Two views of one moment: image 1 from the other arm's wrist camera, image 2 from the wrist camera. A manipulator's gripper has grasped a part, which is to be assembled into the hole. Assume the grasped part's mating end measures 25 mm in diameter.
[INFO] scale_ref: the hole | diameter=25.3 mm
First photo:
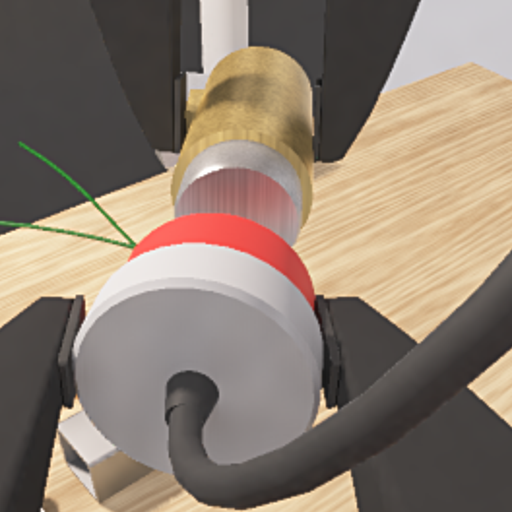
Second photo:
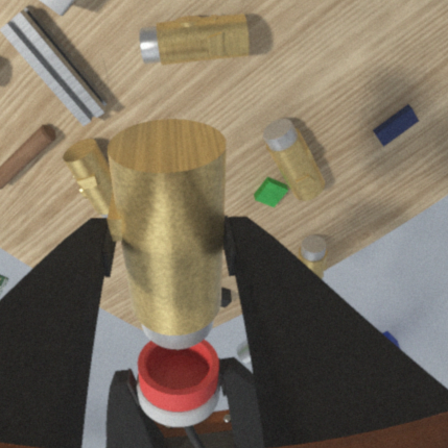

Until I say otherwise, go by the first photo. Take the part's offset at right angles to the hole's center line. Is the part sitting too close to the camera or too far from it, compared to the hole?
Too close

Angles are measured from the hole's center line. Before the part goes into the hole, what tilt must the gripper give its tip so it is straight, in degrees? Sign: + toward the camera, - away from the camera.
+4°

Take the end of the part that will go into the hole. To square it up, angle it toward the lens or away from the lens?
Toward the lens

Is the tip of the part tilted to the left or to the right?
The tip is tilted to the right.

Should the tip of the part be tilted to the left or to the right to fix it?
The tip should be tilted to the left.

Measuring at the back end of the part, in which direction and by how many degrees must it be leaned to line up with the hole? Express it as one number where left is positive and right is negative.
-3°
